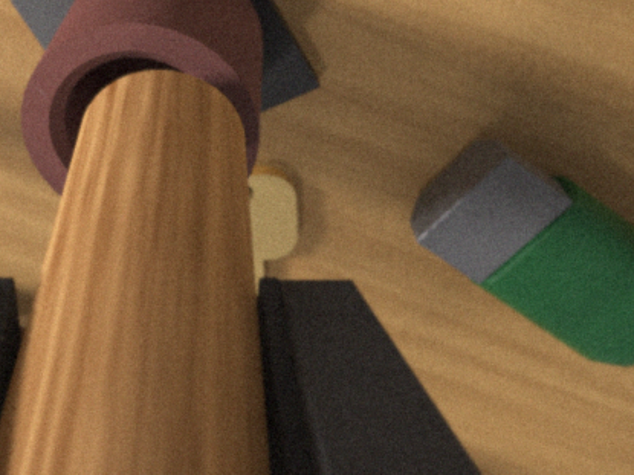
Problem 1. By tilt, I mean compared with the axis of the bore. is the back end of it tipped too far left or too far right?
right
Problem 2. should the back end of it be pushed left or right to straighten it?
left
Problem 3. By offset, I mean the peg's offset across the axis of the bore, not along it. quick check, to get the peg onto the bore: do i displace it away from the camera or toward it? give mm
away from the camera, 3 mm
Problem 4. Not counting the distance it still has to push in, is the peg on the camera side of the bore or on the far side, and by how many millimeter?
On the camera side, 3 mm.
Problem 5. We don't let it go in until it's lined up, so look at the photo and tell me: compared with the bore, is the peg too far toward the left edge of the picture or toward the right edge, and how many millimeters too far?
Toward the right edge, 4 mm
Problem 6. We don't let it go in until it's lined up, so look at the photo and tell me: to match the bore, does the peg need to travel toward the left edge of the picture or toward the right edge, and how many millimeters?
Toward the left edge, 4 mm
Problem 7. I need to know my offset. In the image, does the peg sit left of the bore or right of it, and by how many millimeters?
Right of it, 4 mm
